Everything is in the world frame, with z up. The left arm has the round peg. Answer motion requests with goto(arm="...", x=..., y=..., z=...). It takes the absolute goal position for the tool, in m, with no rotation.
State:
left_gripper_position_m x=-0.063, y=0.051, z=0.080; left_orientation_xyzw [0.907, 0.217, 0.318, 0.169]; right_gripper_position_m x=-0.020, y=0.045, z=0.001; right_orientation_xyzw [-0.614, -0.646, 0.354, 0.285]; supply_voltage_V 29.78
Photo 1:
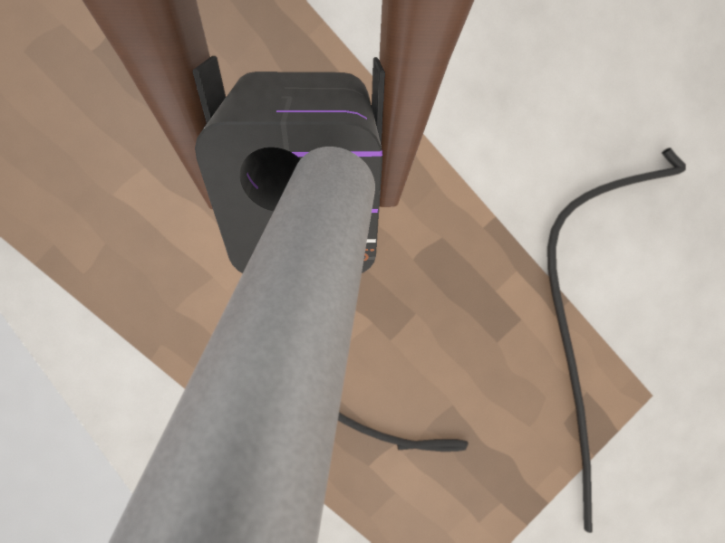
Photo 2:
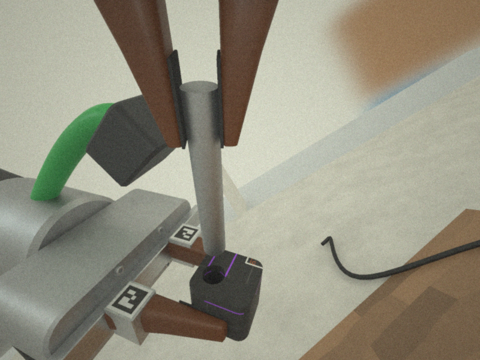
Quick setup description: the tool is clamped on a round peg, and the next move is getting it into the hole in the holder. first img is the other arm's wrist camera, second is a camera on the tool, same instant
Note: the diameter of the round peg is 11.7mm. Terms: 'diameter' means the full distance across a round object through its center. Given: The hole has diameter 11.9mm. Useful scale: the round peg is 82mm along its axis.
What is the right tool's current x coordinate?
-0.020 m
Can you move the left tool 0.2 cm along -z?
goto(arm="left", x=-0.063, y=0.051, z=0.078)
